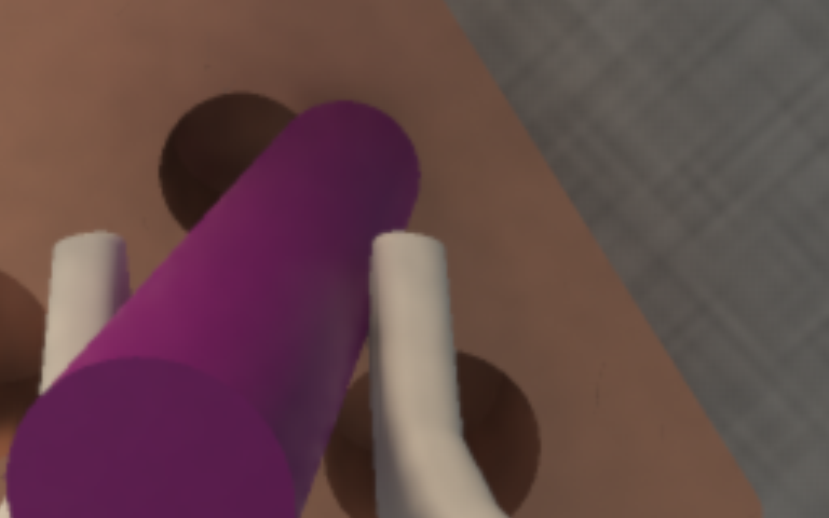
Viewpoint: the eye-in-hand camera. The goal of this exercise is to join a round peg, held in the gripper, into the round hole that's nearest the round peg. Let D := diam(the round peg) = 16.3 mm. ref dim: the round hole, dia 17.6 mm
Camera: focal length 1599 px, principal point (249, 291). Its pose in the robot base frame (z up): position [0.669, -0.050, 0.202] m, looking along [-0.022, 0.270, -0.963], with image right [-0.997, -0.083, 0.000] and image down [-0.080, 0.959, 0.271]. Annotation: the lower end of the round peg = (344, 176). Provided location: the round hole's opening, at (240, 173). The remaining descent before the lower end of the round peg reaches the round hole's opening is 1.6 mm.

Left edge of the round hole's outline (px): (159, 173)
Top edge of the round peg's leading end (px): (345, 100)
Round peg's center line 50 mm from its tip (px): (265, 305)
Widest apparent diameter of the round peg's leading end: 152 px
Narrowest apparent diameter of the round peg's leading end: 147 px
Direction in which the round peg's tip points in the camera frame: [0.18, -0.27, 0.95]
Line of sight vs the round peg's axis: 13 degrees
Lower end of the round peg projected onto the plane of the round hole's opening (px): (343, 173)

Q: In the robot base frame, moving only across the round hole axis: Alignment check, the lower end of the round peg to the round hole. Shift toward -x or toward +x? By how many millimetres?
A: +x, 11.0 mm

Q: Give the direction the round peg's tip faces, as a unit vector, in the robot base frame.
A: [-0.18, -0.02, -0.98]

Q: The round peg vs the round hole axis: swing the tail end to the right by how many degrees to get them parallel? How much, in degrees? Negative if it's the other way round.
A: 10

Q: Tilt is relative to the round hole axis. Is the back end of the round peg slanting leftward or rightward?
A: It slants leftward.

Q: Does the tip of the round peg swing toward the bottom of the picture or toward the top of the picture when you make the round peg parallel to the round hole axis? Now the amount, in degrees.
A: 0 degrees

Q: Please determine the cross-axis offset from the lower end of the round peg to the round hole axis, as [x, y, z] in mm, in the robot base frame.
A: [11.0, 0.9, 0.0]
